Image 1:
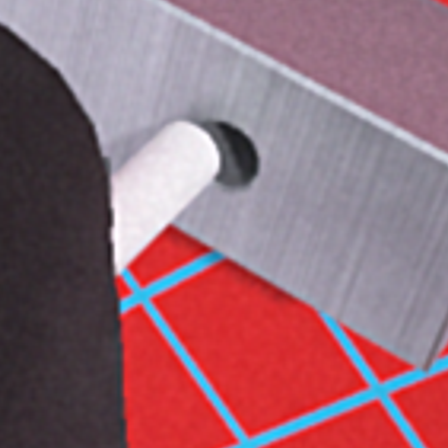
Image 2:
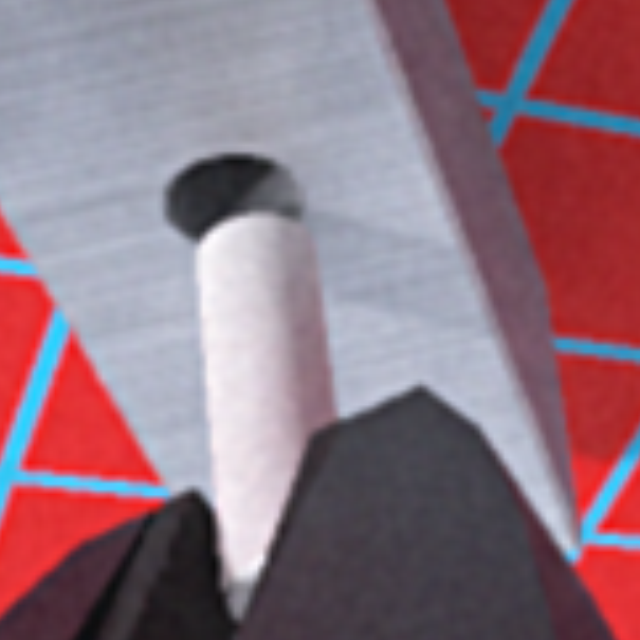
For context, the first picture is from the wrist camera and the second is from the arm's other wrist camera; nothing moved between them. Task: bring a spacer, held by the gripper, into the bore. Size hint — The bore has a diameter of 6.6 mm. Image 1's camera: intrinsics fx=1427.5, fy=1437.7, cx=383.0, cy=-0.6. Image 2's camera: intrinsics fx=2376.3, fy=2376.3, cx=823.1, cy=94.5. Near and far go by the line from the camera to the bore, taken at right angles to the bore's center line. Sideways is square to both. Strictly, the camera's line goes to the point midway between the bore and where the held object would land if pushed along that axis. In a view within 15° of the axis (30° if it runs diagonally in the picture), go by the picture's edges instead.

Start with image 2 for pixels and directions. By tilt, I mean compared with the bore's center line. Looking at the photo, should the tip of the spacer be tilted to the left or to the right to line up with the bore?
To the right.
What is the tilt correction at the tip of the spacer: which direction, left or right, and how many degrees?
Right, 3°
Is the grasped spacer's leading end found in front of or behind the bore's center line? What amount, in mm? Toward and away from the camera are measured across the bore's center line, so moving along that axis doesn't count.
3 mm behind
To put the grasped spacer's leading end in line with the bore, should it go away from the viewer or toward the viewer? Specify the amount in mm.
3 mm toward
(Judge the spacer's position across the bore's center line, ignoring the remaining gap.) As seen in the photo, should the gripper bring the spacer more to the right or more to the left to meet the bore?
It should bring it more to the left.
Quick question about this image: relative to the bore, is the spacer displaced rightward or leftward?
It's displaced rightward.
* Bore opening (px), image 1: [224, 156]
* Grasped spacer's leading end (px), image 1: [189, 152]
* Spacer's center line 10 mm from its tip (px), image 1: [127, 212]
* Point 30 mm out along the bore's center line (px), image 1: [16, 344]
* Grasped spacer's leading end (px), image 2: [257, 255]
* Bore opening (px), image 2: [234, 202]
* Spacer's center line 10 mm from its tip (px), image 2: [272, 398]
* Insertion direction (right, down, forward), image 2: [-0.19, -0.70, 0.69]
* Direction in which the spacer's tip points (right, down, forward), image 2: [-0.24, -0.67, 0.70]
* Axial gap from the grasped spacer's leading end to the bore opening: 2 mm
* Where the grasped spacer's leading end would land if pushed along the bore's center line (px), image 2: [257, 234]
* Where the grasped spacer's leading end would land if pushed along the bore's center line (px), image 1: [198, 144]
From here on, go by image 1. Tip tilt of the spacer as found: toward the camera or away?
As found, the tip is tilted 2° toward the camera.
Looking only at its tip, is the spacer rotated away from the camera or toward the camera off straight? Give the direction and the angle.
Toward the camera, 2°
